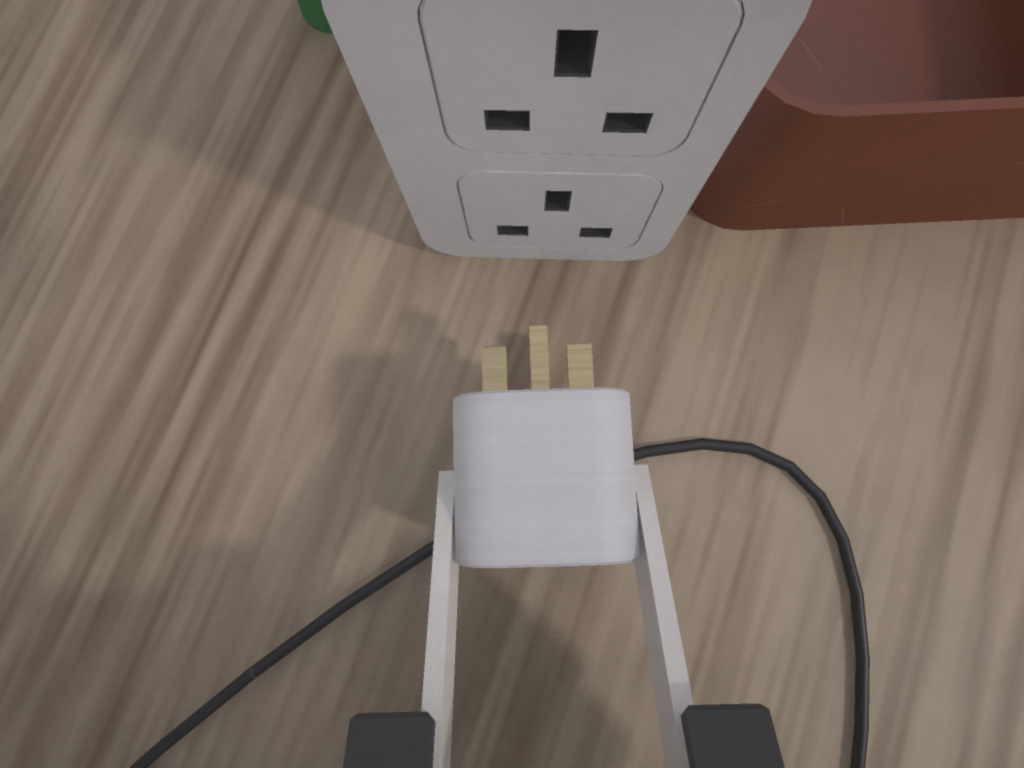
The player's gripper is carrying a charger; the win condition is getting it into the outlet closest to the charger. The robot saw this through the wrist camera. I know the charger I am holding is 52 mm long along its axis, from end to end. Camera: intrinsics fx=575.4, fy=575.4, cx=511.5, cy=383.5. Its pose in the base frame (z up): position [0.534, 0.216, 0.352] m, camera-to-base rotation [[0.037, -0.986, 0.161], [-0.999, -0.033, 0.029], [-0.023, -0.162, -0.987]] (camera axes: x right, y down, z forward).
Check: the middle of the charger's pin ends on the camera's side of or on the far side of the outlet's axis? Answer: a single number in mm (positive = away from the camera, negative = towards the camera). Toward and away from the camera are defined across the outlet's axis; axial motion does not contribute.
1.6
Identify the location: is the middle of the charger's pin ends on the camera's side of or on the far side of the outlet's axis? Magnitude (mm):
far side, 1.6 mm
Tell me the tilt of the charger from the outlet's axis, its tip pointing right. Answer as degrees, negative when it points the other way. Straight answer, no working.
-4
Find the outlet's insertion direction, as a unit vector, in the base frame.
[1.00, 0.00, 0.00]
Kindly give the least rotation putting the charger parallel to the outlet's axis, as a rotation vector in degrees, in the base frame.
[0, 0, -4]
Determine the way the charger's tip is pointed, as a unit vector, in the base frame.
[1.00, 0.07, -0.01]
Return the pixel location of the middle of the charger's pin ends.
(537, 336)
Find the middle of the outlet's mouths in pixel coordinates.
(556, 215)
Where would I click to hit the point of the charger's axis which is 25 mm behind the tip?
(541, 438)
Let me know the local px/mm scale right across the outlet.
4.0
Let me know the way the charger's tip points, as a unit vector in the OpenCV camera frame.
[-0.03, -0.99, 0.17]
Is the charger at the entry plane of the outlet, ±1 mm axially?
no
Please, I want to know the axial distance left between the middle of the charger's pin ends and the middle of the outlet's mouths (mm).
30.7 mm
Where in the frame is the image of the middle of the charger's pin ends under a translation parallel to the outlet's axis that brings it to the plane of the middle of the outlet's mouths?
(540, 218)
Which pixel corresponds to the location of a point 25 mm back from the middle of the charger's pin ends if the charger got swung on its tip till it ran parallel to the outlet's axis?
(533, 438)
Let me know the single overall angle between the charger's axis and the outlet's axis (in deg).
4°
